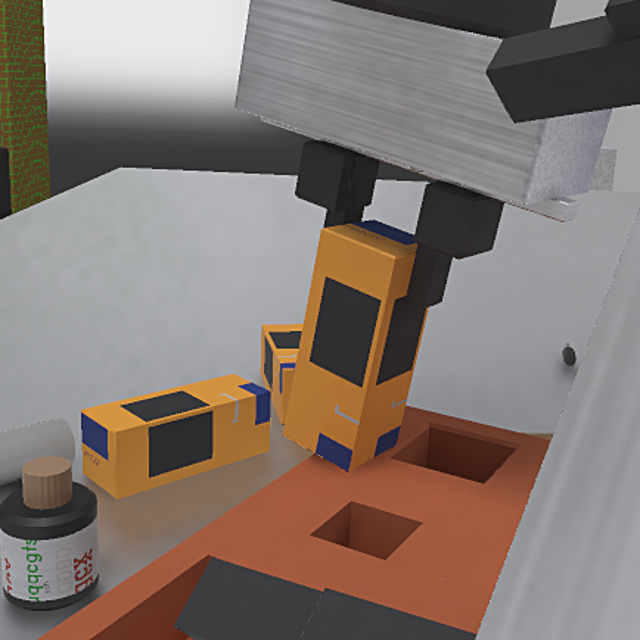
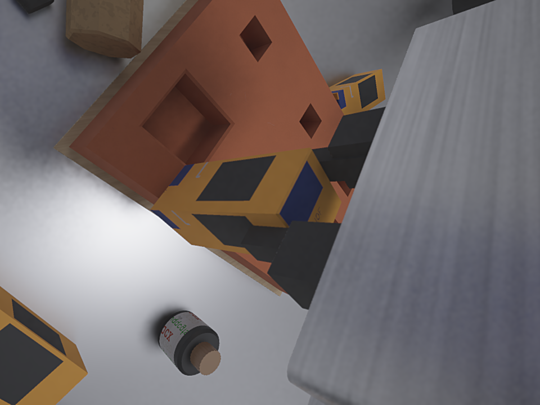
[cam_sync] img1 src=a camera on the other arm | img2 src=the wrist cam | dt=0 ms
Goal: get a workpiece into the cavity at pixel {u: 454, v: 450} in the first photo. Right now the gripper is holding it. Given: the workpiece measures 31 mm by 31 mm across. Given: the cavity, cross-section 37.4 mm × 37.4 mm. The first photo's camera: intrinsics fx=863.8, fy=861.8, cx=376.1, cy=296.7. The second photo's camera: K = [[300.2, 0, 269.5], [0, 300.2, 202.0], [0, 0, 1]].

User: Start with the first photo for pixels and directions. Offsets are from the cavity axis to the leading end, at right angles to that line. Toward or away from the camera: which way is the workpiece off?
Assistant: Toward the camera
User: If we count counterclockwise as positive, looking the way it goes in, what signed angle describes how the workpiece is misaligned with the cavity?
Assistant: -6.7°
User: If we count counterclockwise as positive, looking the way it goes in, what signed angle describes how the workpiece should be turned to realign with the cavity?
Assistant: 6.7°
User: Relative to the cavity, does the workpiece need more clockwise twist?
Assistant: No.
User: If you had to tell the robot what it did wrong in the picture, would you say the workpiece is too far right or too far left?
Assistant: I'd say it's too far left.
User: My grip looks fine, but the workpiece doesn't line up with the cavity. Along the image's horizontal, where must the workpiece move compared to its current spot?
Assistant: To the right of it.
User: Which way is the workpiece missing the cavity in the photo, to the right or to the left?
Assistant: It's missing it to the left.
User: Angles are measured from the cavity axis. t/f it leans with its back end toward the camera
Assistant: true
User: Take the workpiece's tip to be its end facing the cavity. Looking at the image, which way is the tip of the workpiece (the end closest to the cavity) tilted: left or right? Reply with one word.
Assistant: left
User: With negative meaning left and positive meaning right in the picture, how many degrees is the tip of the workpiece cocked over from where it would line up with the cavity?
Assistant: -8.7°
